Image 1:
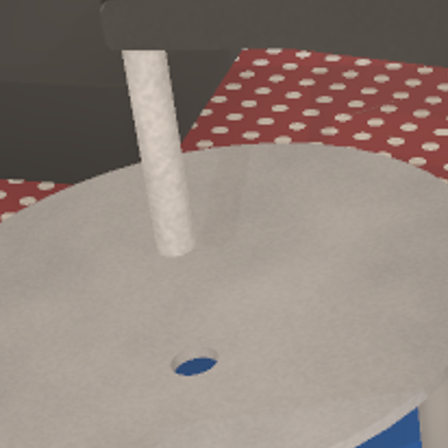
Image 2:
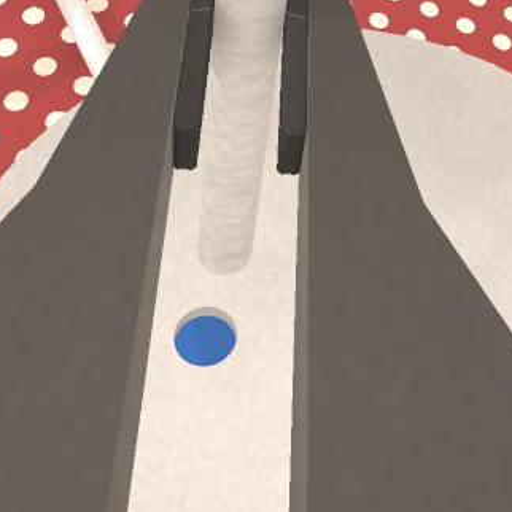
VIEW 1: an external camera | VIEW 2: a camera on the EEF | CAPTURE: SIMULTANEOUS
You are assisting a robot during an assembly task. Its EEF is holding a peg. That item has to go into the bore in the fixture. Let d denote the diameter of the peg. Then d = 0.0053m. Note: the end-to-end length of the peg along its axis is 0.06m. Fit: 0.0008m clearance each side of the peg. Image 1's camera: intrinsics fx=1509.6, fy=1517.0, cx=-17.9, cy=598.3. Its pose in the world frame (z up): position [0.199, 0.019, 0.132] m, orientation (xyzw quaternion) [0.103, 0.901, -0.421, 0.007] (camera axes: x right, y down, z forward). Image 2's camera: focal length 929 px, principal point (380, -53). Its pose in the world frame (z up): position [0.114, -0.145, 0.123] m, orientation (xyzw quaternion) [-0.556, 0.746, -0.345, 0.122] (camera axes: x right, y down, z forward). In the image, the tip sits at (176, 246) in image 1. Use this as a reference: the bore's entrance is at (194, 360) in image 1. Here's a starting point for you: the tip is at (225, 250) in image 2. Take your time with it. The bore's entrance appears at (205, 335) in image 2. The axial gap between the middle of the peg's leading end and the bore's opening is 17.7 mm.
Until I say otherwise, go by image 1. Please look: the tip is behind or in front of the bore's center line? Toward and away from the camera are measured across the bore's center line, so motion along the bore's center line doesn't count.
Behind
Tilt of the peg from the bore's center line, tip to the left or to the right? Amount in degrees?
2° left
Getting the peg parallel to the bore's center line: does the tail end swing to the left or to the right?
Left
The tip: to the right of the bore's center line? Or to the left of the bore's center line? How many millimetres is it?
0.9 mm right
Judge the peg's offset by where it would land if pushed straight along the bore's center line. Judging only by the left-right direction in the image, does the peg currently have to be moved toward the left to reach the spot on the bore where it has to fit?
Yes
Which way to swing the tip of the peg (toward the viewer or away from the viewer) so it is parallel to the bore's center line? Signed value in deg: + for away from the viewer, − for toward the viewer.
+1
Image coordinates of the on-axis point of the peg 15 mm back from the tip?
(159, 143)
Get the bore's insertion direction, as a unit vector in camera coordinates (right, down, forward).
[0.27, 0.72, 0.65]
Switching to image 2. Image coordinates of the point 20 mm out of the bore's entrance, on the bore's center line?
(211, 230)
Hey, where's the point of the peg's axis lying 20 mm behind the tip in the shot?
(238, 123)
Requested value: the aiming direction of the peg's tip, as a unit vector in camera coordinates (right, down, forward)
[-0.16, 0.74, 0.65]
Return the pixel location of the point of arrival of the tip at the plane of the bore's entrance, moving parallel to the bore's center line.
(218, 341)
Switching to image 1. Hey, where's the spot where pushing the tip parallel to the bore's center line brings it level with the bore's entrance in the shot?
(199, 354)
